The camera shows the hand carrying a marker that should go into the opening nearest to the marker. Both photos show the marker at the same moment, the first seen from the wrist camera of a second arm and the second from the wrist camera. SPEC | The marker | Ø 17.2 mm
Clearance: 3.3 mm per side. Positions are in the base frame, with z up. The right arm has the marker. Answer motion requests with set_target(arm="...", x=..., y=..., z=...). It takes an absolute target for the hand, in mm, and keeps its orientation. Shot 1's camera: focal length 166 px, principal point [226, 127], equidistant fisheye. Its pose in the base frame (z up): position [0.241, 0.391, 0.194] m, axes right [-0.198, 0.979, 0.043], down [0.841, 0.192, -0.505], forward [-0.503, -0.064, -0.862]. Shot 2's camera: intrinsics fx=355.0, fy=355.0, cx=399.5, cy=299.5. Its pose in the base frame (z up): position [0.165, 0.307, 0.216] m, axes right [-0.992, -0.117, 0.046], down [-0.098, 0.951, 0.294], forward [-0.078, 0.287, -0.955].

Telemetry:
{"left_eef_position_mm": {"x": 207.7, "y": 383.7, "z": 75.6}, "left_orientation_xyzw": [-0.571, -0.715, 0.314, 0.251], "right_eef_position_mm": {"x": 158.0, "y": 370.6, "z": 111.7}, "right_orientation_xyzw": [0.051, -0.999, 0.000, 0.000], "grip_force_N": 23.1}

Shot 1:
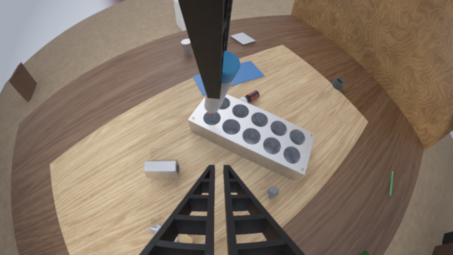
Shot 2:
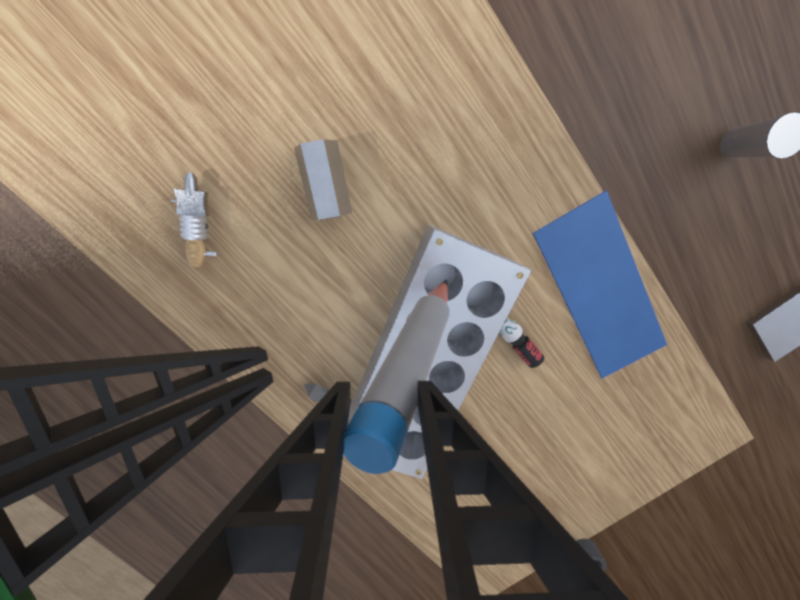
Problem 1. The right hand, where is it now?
{"x": 158.0, "y": 370.6, "z": 111.7}

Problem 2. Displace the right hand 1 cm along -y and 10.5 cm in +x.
set_target(arm="right", x=263.0, y=360.6, z=111.7)

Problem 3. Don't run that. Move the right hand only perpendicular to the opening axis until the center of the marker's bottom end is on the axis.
set_target(arm="right", x=157.6, y=373.8, z=111.7)
